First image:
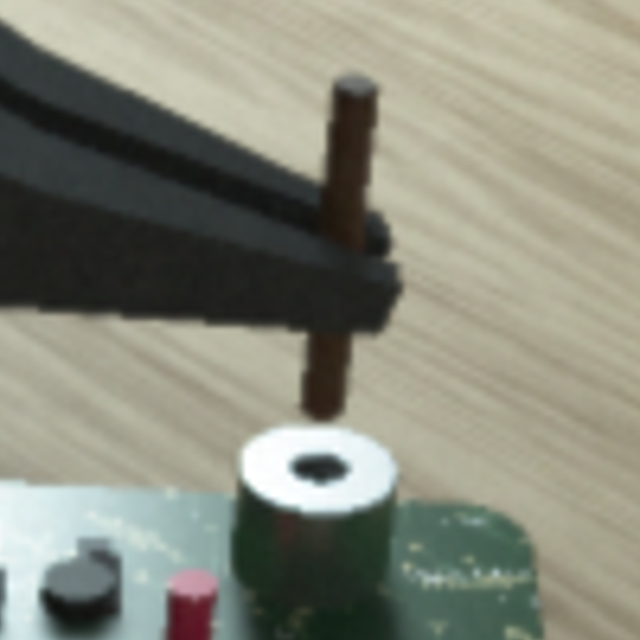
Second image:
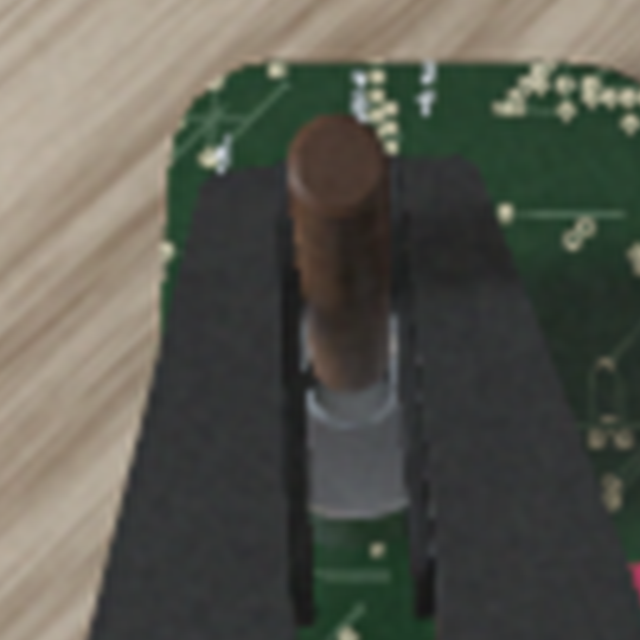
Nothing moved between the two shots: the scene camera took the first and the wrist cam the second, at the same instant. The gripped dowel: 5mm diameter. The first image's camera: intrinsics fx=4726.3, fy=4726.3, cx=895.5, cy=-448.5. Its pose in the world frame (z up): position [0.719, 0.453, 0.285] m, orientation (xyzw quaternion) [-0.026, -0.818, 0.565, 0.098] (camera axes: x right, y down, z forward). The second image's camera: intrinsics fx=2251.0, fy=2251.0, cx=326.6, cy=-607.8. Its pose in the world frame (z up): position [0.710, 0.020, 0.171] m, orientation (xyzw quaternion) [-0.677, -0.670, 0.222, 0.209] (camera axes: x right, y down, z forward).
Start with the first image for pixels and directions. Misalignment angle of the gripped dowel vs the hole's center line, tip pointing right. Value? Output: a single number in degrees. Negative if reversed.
0.0
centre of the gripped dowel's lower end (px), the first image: (321, 412)
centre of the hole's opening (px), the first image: (319, 467)
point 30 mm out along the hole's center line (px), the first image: (345, 217)
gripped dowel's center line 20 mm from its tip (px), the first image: (339, 244)
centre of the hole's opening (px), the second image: (350, 372)
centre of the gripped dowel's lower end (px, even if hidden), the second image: (349, 352)
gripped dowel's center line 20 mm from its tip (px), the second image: (344, 266)
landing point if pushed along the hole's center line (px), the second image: (351, 377)
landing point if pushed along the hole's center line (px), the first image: (316, 467)
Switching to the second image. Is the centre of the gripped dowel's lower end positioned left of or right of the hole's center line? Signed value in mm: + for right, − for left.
0.0
